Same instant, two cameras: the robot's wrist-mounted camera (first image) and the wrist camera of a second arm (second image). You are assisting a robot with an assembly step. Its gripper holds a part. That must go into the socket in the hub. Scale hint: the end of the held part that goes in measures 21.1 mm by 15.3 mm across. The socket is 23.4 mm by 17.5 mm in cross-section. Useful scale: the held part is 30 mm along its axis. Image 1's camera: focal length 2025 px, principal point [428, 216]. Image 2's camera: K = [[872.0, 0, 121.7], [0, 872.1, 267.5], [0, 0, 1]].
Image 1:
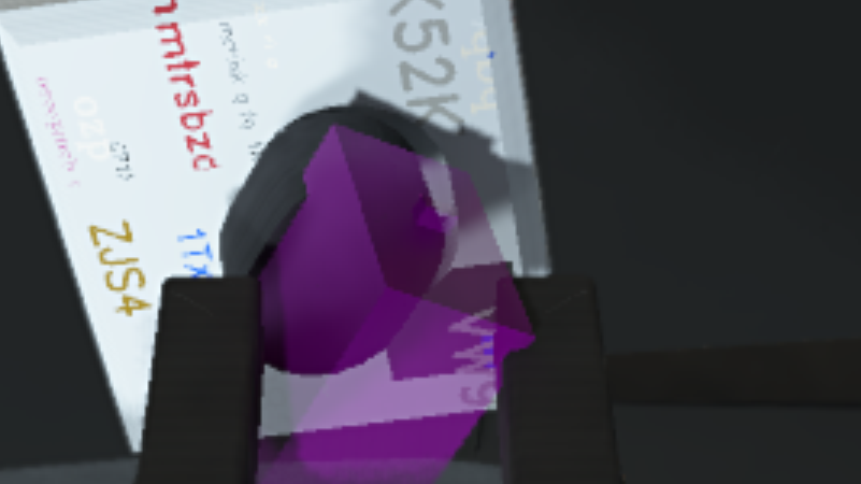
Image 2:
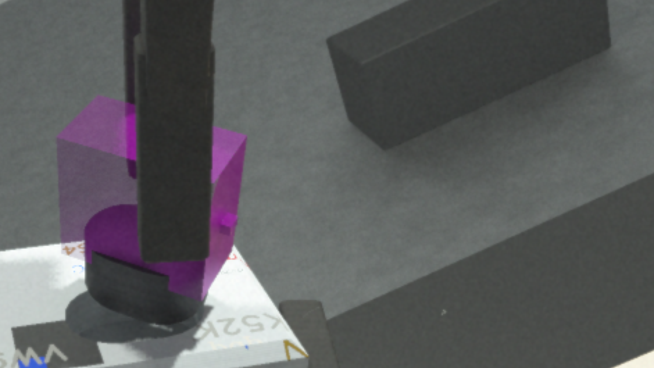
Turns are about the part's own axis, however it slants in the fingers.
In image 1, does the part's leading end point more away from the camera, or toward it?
away
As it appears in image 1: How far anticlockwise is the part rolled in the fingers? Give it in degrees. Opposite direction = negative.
-29
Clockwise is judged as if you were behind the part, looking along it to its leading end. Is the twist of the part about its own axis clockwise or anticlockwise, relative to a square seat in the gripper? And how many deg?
clockwise, 29°
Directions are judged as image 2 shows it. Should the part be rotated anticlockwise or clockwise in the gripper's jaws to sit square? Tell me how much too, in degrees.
anticlockwise, 29°
